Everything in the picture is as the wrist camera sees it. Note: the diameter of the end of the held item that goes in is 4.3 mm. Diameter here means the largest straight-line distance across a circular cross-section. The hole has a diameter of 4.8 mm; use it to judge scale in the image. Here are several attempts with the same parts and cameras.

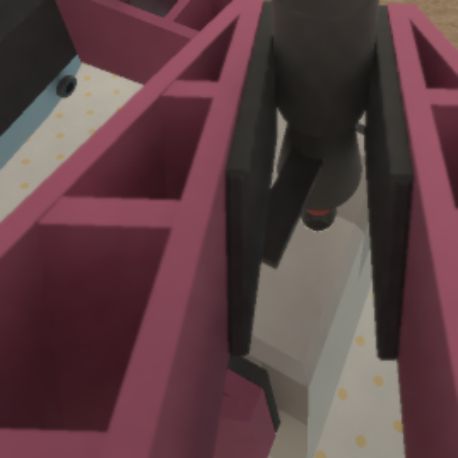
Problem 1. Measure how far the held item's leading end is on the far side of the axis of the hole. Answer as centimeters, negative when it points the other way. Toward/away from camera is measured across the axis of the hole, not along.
0.00
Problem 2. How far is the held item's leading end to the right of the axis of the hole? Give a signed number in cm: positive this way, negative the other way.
0.00
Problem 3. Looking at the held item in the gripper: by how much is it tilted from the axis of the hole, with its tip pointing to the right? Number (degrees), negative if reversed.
0
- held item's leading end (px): [318, 198]

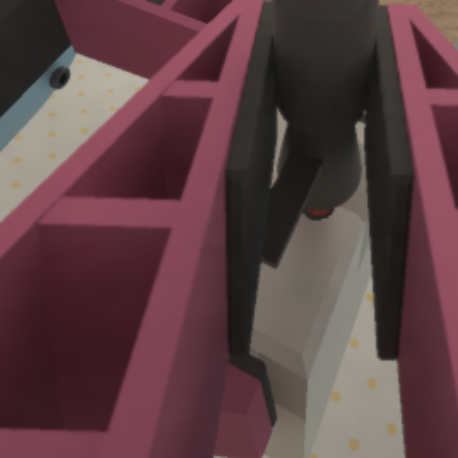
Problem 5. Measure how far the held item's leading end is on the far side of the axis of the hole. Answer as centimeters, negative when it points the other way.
0.01
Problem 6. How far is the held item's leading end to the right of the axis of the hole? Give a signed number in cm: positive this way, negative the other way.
0.01
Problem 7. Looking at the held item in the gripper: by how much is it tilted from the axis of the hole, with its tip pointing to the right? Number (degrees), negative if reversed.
1
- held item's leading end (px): [318, 198]

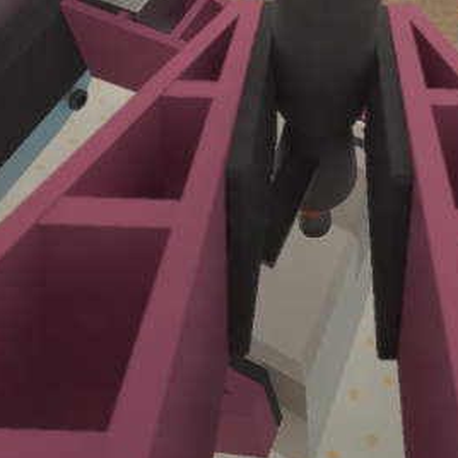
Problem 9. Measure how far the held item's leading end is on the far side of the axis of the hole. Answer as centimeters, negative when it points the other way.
-0.21
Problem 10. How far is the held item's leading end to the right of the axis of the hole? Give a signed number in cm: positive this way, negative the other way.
-0.02
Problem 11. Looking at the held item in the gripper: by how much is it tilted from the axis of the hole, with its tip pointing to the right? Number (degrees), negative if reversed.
-3
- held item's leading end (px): [312, 200]

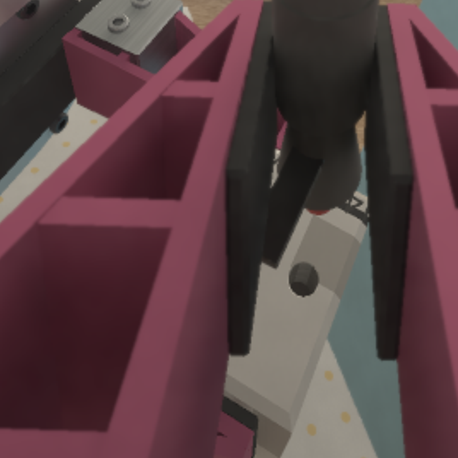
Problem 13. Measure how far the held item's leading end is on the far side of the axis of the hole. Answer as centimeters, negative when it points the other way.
-0.16
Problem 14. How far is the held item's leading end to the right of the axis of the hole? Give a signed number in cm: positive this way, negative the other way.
-0.15
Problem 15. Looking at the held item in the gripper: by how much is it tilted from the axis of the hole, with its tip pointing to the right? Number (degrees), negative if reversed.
7
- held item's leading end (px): [318, 198]

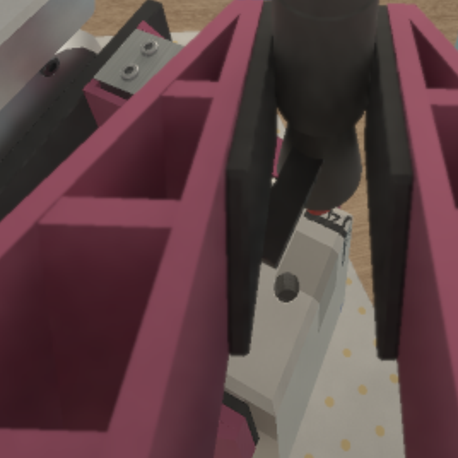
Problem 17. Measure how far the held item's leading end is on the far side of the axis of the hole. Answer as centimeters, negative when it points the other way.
-0.74
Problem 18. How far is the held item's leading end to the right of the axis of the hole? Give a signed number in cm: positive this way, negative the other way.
0.50
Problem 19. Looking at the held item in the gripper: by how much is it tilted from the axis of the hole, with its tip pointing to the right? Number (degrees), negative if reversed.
0
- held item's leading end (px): [318, 198]

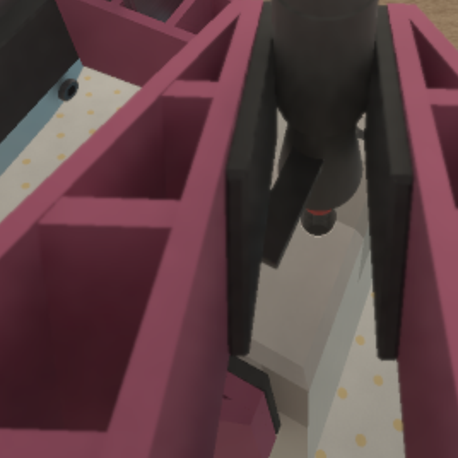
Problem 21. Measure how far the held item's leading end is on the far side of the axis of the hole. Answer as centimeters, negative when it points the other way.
-0.01
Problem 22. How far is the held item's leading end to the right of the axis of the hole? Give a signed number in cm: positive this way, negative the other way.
0.01
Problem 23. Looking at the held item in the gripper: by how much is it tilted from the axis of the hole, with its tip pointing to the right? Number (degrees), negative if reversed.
0
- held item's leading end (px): [319, 198]

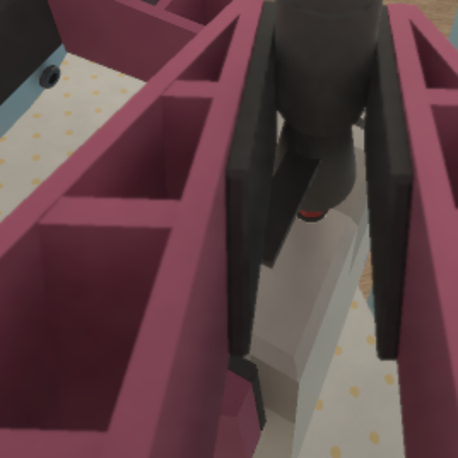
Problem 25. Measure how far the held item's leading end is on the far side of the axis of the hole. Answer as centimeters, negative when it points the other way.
0.00
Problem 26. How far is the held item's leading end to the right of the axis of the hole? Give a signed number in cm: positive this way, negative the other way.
0.00
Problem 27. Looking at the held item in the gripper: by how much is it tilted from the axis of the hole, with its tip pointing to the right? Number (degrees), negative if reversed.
0
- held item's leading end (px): [311, 200]

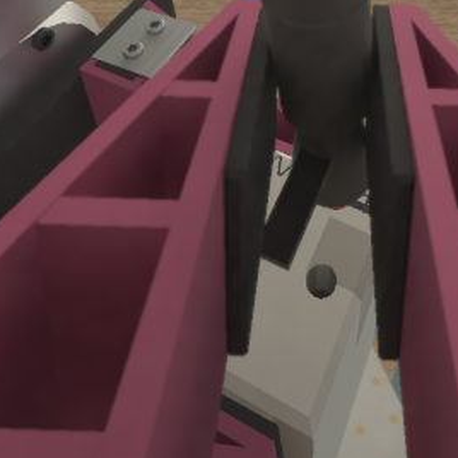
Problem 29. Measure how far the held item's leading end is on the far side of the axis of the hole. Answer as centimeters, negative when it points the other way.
-0.13
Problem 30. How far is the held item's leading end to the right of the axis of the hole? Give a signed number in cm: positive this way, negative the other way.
0.15
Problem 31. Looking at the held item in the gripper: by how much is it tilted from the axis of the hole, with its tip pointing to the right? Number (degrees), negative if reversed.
4
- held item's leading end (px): [336, 193]
